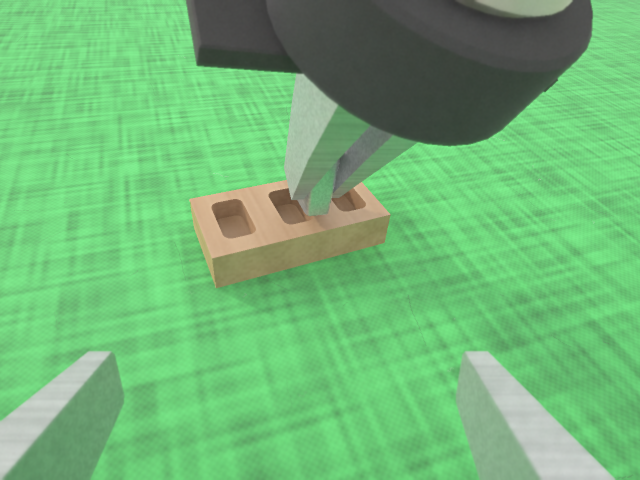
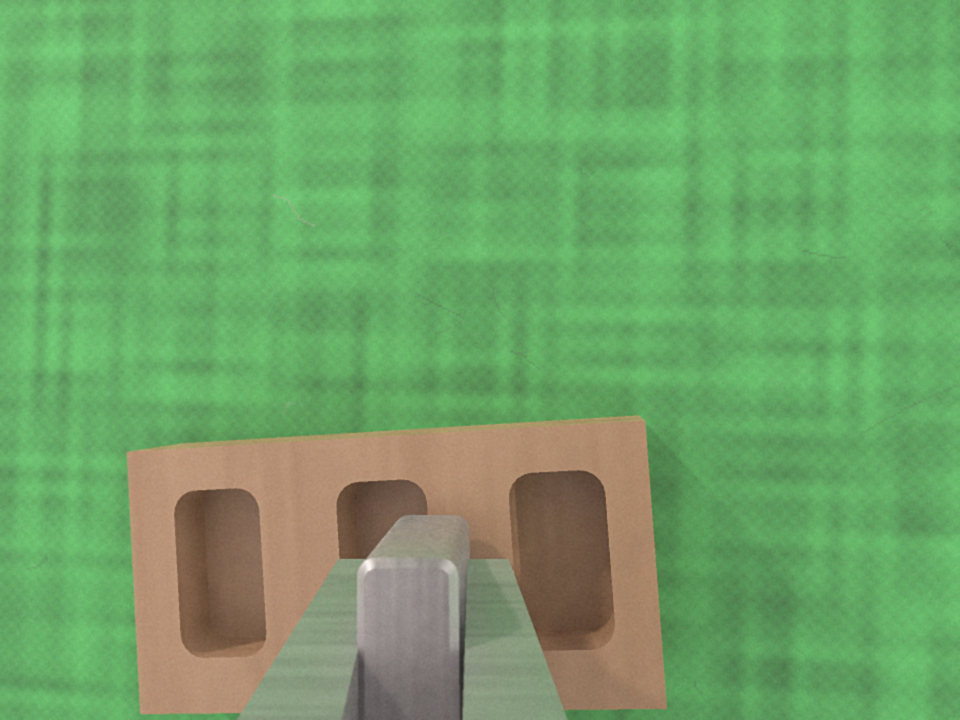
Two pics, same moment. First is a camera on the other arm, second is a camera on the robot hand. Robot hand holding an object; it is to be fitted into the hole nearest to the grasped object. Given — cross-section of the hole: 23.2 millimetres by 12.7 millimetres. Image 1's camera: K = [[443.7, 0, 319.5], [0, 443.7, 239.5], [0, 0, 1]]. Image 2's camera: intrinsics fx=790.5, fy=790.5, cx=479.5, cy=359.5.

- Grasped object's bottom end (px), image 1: (309, 201)
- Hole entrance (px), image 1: (290, 205)
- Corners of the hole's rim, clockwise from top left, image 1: (266, 192), (294, 186), (316, 218), (286, 226)
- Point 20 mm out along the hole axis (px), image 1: (291, 162)
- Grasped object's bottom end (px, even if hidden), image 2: (432, 592)
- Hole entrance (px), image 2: (385, 566)
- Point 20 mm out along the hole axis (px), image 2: (337, 609)
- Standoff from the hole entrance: 2 mm
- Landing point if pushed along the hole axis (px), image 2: (436, 588)
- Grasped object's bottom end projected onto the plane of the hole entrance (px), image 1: (308, 206)

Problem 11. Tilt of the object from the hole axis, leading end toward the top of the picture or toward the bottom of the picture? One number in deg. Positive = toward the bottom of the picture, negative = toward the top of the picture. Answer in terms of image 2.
0.8

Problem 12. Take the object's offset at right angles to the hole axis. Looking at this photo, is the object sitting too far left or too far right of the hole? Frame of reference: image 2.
It's sitting too far right.

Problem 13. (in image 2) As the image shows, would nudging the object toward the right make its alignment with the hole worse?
Yes

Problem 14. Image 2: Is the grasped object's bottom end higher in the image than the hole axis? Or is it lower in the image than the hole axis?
Lower

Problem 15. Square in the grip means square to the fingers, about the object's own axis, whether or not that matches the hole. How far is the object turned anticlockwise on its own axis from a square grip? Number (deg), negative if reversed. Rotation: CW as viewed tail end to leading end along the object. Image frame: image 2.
0.5

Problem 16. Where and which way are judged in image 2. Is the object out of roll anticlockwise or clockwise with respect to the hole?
Clockwise

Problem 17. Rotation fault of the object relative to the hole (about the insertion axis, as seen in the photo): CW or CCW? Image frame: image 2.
CW

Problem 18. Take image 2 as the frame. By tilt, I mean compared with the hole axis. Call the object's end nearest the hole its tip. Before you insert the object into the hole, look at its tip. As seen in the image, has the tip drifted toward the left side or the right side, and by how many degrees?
The left side, 6.7 degrees

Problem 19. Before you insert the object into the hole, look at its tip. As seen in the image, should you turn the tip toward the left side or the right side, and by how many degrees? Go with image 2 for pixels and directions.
The right side, 6.7 degrees
